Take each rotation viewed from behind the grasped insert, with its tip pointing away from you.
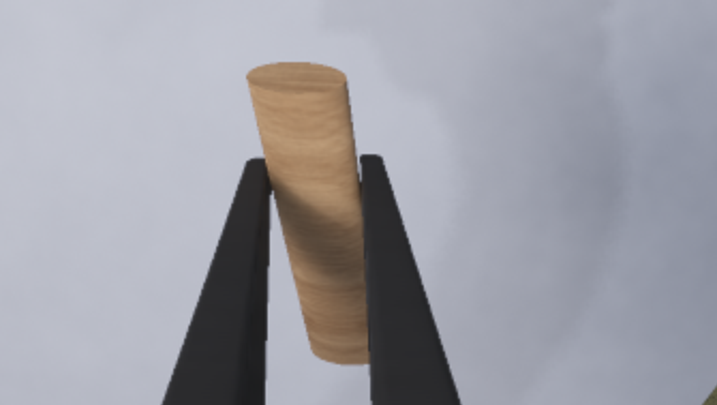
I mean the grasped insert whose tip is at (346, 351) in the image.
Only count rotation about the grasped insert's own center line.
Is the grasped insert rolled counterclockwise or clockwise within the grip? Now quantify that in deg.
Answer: Clockwise, 12 degrees
